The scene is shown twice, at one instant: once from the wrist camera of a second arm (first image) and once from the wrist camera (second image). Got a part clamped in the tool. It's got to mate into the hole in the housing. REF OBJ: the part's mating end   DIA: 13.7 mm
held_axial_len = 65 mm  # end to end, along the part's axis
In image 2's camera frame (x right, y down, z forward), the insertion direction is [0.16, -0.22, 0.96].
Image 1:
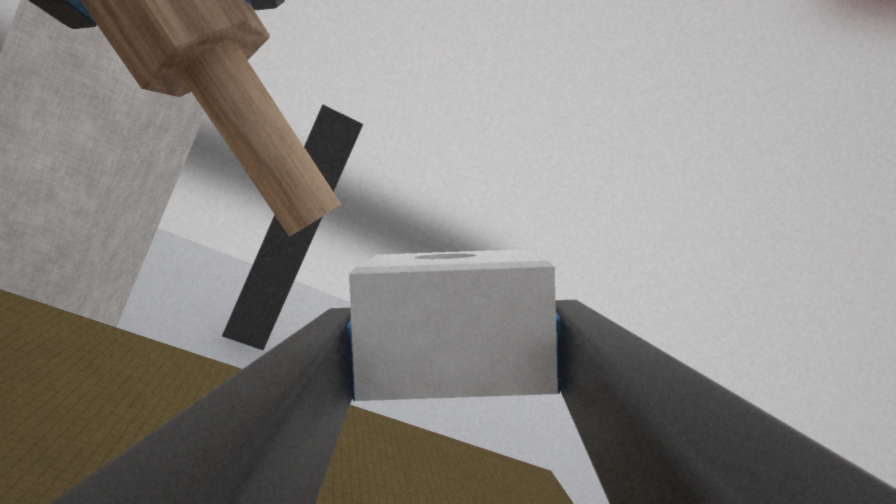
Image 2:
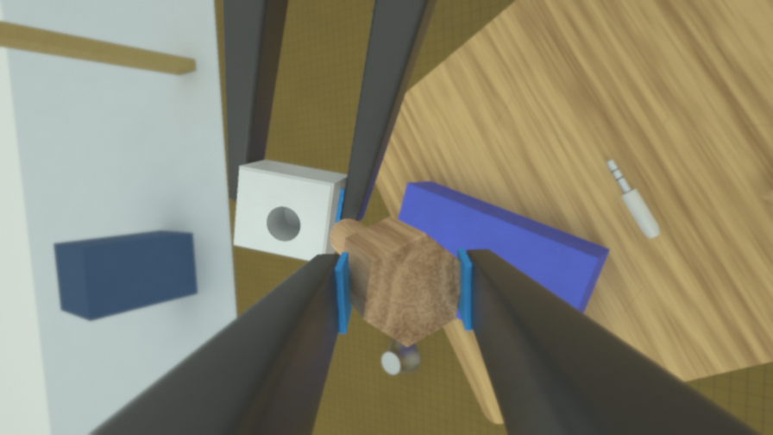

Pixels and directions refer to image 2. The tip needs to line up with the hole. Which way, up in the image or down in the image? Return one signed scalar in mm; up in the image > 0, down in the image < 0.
1.2

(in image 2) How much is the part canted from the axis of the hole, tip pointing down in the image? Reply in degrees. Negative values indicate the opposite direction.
2

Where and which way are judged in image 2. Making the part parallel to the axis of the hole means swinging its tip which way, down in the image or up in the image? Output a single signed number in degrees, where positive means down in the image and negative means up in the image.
-2

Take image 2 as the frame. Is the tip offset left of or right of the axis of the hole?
Right

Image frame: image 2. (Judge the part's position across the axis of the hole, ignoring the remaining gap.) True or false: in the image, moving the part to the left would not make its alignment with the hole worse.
True

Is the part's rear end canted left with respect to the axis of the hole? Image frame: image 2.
No
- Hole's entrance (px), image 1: [445, 256]
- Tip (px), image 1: [315, 220]
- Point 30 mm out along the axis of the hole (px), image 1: [440, 127]
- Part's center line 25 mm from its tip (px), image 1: [251, 124]
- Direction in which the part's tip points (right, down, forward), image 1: [0.52, 0.84, 0.17]
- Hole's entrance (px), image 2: [283, 224]
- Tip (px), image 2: [347, 236]
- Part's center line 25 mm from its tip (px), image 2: [367, 252]
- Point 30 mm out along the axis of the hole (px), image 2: [250, 244]
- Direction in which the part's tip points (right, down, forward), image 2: [-0.35, -0.18, 0.92]
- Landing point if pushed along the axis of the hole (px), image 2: [352, 229]
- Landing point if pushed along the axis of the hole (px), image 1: [317, 262]
